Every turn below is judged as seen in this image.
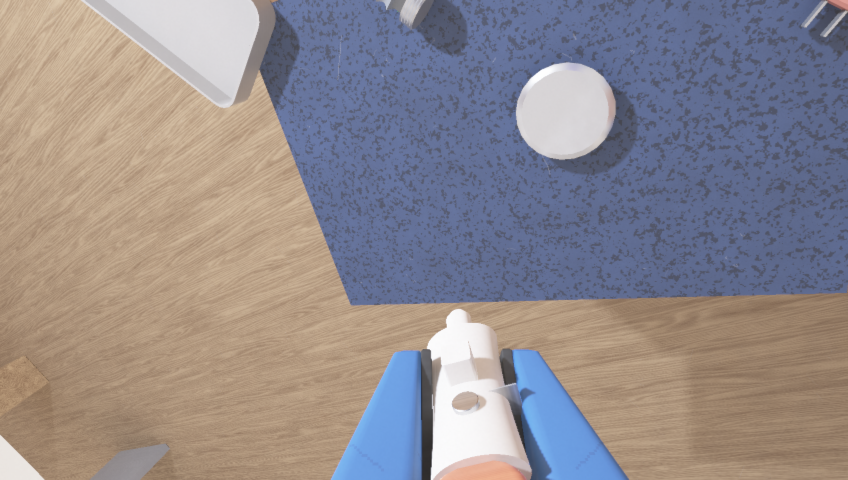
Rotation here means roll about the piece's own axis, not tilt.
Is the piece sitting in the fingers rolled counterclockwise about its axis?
yes
